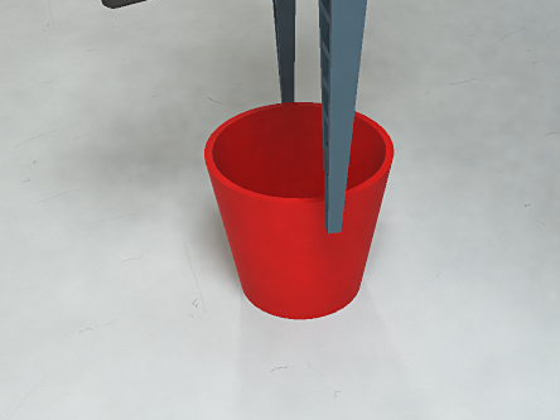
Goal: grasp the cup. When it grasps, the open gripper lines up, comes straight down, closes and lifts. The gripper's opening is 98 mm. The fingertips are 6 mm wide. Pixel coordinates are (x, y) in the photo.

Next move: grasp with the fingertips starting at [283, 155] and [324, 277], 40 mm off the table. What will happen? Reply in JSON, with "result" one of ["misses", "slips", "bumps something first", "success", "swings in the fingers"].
{"result": "success"}
